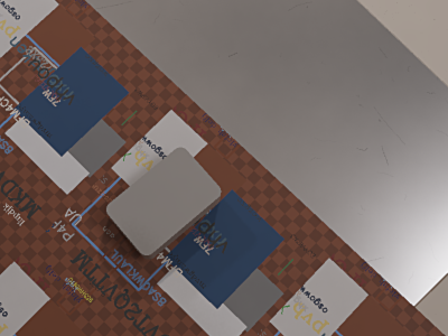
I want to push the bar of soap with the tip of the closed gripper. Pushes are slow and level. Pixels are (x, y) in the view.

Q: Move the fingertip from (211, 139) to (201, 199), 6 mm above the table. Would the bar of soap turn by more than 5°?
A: Yes
